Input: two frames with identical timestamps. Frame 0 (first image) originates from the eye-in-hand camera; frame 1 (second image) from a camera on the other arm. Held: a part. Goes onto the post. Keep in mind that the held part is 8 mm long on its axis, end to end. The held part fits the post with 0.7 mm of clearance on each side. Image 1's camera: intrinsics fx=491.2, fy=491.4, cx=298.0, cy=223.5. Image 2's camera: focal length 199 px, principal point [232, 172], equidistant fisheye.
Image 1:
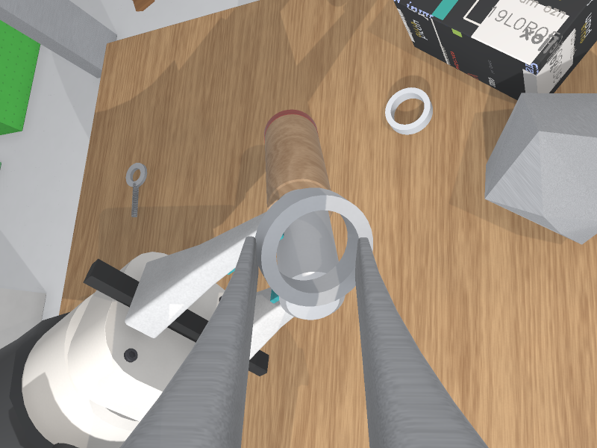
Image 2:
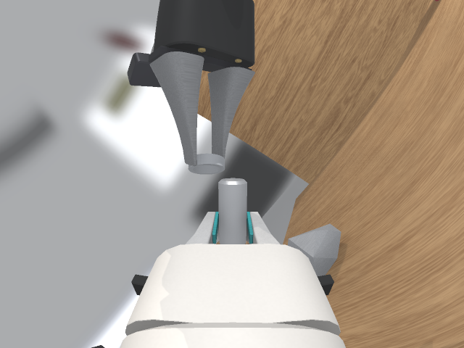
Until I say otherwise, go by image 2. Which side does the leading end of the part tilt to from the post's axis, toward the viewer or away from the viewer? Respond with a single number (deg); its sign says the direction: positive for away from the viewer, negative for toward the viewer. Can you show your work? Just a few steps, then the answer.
If it were straight, the part would be seen about 85° from end-on
It's seen about 107° from end-on
Its tail end leans 107 - 85 = 22° away from the viewer, so its leading end points toward the viewer
So: -22

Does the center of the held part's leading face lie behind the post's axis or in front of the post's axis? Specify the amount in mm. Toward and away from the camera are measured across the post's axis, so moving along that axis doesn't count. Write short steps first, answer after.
Image 2: leading end at [206, 169], post at [232, 179]
Image 1: leading end at [308, 241], post at [312, 301]
Let g be the gap along the axis, d the offset away from image 2's camera, and s the offset to the right in image 2
s ≈ -18.9 mm
In image 2 it looks 7.6 mm out along the axis: 0.99 g + 0.13 d + 0.01 s = 7.6
In image 1 it looks 1.0 mm across the axis (right is positive): 0.73 d + 0.68 s = 1.0
Solving: g = 5.4 mm, d = 19.0 mm
So: 19.0 mm behind

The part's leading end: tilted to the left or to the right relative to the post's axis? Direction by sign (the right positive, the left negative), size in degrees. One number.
1

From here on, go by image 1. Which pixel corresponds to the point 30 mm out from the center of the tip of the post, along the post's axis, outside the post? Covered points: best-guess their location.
[324, 388]

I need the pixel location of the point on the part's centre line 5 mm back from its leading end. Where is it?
[315, 248]

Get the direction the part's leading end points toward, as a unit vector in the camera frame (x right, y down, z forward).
[-0.29, -0.30, 0.91]

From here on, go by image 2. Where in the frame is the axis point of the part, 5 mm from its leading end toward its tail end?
[206, 163]

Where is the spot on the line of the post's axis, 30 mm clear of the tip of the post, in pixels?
[232, 135]

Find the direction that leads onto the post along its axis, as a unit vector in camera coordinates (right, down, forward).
[0.00, 1.00, 0.10]

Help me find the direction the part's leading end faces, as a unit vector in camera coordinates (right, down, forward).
[0.05, 0.96, -0.28]

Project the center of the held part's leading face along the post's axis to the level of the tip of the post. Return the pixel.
[206, 176]

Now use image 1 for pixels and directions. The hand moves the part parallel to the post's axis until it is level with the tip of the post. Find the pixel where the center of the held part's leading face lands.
[307, 229]

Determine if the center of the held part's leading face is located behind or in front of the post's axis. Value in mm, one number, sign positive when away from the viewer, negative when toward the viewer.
-26.7

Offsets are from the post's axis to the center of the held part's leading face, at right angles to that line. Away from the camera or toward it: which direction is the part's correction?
Away from the camera.
